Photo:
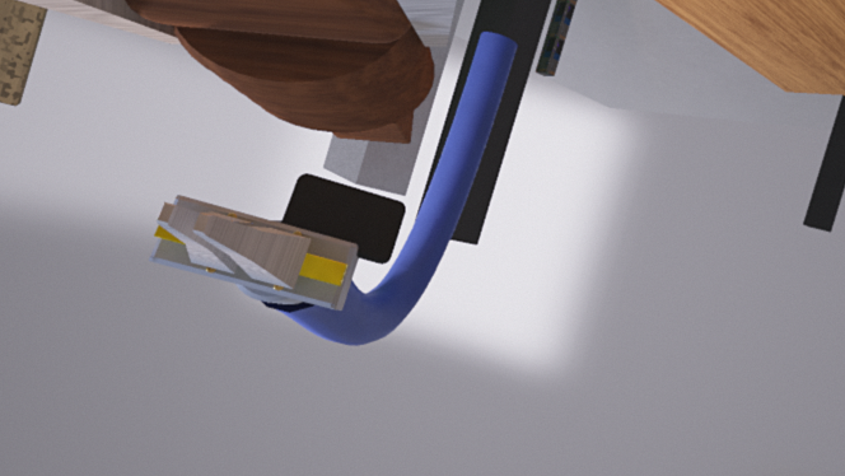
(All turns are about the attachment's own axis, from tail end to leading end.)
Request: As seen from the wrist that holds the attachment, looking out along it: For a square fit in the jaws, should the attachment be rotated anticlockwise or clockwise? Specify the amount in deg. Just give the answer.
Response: anticlockwise, 5 degrees
